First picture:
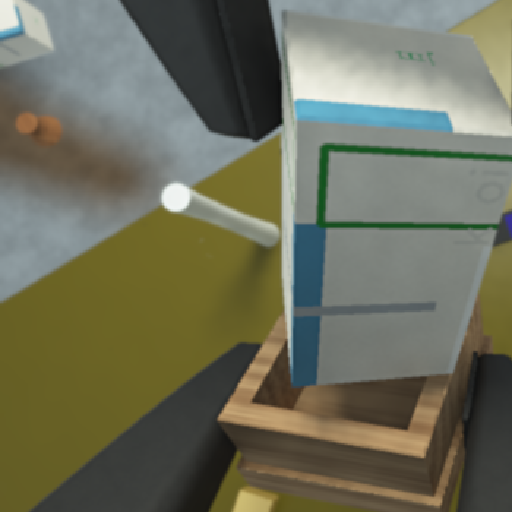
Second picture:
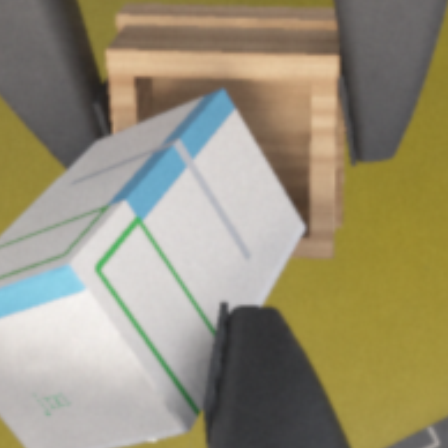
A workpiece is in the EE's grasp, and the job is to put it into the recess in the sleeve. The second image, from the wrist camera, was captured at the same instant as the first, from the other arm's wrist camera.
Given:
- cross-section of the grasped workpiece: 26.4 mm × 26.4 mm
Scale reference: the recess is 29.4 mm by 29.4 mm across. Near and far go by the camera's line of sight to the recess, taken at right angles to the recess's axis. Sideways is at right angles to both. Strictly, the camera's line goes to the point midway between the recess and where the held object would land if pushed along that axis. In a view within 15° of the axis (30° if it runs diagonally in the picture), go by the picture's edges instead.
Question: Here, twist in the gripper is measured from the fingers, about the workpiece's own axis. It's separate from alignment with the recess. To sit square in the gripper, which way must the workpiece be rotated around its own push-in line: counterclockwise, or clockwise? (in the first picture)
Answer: It must be rotated clockwise, by 30 degrees.
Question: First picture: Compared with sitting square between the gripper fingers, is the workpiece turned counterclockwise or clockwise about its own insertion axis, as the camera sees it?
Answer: Counterclockwise
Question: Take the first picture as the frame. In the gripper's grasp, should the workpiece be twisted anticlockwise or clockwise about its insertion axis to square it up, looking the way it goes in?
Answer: Clockwise
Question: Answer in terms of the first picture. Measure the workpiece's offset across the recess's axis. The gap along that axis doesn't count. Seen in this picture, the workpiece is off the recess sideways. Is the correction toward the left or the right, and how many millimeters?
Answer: Toward the left, 2.7 mm
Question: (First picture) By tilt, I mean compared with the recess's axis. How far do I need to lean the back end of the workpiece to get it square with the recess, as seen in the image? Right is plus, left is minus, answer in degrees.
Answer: -16°
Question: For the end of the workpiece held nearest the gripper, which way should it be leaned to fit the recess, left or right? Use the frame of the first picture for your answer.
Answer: left
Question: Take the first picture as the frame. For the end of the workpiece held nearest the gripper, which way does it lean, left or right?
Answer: right
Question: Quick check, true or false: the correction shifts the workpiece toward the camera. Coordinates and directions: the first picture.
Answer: False
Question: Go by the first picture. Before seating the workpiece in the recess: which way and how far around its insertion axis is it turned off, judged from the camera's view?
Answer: counterclockwise 29°
